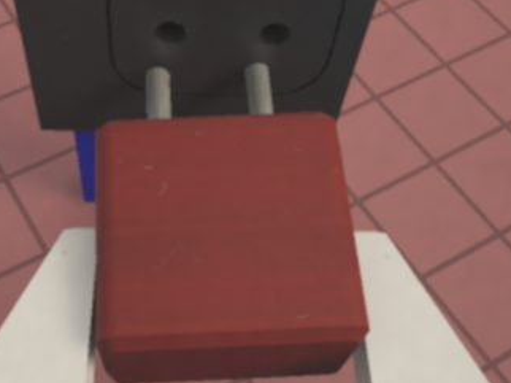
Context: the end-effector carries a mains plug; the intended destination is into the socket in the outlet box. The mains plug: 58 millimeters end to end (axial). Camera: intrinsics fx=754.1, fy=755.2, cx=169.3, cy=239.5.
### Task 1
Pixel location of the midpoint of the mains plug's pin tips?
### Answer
(206, 70)

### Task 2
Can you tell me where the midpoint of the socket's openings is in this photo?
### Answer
(222, 35)

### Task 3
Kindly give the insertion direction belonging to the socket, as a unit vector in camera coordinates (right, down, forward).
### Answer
[0.01, -0.87, 0.50]

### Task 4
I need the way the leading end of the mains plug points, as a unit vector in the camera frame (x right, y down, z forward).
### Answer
[-0.05, -0.91, 0.42]

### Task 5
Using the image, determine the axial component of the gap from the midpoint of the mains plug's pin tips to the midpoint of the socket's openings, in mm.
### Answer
0.8 mm

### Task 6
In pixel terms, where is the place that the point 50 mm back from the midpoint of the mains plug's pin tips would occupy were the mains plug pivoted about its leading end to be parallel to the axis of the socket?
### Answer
(212, 309)

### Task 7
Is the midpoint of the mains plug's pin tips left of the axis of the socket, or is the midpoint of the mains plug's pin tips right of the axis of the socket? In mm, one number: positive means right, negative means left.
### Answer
-3.1

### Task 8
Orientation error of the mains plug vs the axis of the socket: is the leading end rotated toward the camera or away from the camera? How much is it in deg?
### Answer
Toward, 5 deg

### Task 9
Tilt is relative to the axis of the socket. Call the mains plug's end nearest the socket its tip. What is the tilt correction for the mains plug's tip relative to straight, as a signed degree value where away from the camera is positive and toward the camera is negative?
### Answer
+5°

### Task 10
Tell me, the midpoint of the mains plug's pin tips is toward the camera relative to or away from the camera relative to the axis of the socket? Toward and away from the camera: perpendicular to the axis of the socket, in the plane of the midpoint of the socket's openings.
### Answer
Away

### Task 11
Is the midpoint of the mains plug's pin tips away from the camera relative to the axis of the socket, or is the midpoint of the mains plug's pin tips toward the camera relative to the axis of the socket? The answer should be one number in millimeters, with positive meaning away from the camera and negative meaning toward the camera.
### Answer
8.3

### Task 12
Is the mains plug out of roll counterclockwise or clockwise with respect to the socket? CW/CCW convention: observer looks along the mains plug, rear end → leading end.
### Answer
Counterclockwise

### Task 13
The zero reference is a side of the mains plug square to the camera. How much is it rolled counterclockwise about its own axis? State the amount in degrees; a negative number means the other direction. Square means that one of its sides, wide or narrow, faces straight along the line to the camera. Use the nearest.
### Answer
-5
